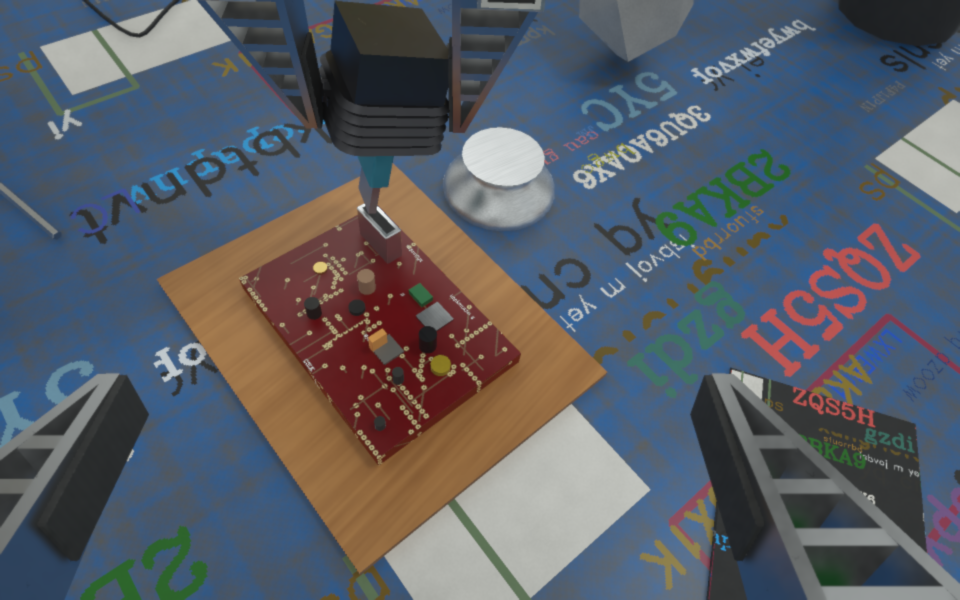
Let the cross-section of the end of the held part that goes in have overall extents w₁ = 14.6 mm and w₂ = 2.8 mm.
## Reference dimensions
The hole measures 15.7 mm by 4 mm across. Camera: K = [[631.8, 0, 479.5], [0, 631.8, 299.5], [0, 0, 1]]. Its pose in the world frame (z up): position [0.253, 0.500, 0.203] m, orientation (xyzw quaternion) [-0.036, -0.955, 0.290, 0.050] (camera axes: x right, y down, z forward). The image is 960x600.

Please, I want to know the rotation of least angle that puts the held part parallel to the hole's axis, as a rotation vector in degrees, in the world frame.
[-8, 11, 0]
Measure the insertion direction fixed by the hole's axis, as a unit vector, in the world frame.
[0.00, 0.00, -1.00]
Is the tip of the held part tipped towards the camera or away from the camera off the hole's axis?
Towards
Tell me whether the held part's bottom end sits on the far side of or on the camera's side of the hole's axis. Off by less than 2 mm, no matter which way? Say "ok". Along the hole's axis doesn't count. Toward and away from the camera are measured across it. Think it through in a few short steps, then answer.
Tip at (367, 201), hole at (378, 218)
Gap along the axis ≈ 5.8 mm
Pushed straight in, it lands at (368, 211)
Its miss has a component of 7.2 px away from the camera
Scale that way ≈ 2.05 px/mm
Offset = 7.2 / 2.05 = 3.5 mm
=> Far side
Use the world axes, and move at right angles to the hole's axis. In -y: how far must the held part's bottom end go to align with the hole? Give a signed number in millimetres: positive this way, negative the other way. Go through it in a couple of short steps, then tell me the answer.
Move right ≈ 3.6 mm, along [-1.00, -0.07, 0.00]
Move away from the camera ≈ -3.5 mm, along [0.07, -1.00, 0.00]
y: 3.6 × -0.07 + -3.5 × -1.0 = 3.2 mm
=> -3.2
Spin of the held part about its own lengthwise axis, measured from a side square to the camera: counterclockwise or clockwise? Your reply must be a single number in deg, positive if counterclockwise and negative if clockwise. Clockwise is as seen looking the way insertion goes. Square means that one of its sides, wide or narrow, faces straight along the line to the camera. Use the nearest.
20
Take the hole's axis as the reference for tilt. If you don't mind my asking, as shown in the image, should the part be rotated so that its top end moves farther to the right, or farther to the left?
Its top end should move 11° farther to the left.
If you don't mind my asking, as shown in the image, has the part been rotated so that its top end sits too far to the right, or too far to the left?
Its top end sits 11° too far to the right.
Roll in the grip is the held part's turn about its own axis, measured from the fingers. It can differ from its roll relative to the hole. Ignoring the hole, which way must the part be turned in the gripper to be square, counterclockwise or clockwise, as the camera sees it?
It must be turned clockwise in the gripper.
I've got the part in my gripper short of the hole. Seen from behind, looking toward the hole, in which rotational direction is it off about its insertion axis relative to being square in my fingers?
Counter-clockwise
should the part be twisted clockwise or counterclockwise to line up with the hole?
counterclockwise
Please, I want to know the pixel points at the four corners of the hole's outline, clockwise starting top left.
(361, 207), (370, 203), (395, 229), (386, 234)
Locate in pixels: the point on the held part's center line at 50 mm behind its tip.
(386, 73)
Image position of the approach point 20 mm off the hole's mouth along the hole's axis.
(375, 179)
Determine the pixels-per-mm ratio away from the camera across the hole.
2.1
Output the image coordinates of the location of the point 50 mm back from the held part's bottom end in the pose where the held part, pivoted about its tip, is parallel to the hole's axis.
(354, 84)
